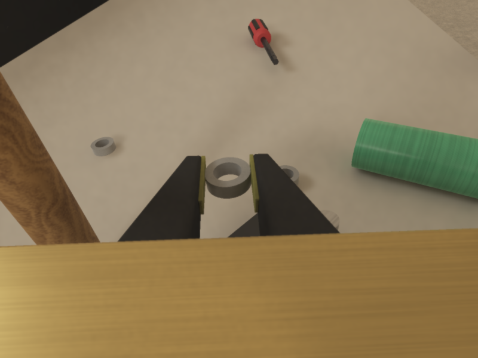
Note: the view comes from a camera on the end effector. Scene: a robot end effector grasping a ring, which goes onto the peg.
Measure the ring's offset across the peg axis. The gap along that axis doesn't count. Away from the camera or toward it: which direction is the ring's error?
Away from the camera.
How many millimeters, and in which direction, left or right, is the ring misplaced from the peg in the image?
33.7 mm, left
